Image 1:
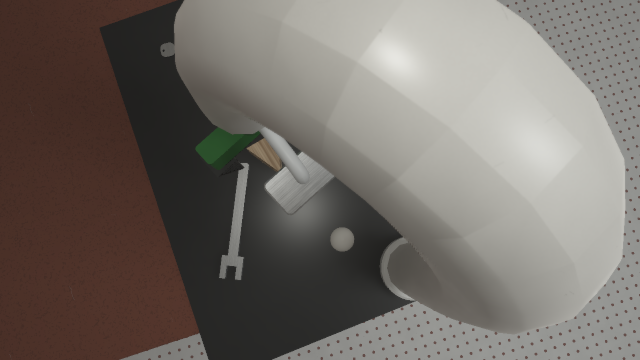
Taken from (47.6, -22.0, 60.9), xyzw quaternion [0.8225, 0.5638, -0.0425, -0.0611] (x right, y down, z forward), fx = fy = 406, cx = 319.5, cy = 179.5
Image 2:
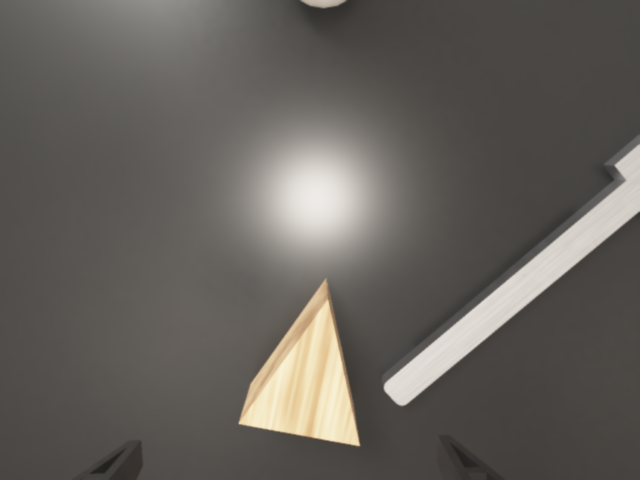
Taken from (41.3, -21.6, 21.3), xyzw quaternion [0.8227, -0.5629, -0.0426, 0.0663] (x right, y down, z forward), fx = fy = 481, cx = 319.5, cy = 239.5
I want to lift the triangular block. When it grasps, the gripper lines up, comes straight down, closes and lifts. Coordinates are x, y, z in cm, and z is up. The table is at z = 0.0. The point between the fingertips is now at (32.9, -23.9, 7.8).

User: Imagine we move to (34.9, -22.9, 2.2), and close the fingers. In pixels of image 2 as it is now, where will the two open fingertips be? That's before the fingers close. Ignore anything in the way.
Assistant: (183, 323) and (401, 320)

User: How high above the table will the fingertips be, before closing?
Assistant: 2.2 cm

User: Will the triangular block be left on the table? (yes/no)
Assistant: no
